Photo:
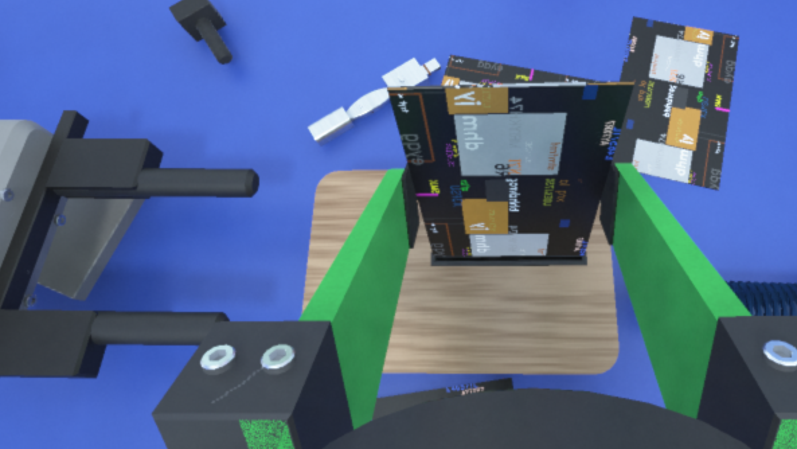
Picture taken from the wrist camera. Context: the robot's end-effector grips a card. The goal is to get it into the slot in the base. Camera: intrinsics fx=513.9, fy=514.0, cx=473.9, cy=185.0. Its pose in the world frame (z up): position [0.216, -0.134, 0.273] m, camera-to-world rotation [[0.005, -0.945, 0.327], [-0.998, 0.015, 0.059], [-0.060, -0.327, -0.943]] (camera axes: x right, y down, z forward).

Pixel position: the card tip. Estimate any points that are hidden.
(508, 254)
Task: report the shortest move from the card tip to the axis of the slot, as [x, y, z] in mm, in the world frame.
[0.1, 0.0, 0.0]
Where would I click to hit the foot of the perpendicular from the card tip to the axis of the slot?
(508, 254)
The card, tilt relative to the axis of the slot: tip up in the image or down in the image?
Down
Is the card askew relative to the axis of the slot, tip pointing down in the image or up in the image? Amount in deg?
Down, 14.0 degrees
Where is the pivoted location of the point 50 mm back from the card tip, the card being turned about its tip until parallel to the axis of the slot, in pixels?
(508, 217)
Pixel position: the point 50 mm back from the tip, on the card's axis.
(508, 176)
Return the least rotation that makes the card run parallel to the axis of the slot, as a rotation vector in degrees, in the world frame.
[0, -14, 0]
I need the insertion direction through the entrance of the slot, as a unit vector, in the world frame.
[0.00, 0.00, -1.00]
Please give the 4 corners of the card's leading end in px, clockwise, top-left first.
(437, 254), (580, 253), (580, 255), (437, 256)
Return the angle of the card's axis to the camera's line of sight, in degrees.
25.4 degrees
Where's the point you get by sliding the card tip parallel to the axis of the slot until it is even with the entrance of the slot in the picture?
(508, 258)
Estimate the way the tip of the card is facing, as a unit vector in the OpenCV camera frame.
[0.05, 0.55, 0.84]
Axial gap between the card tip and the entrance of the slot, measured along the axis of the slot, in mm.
Unclear from nearly end-on: about 0 to 14 mm. A side view would help.
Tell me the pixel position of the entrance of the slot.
(508, 258)
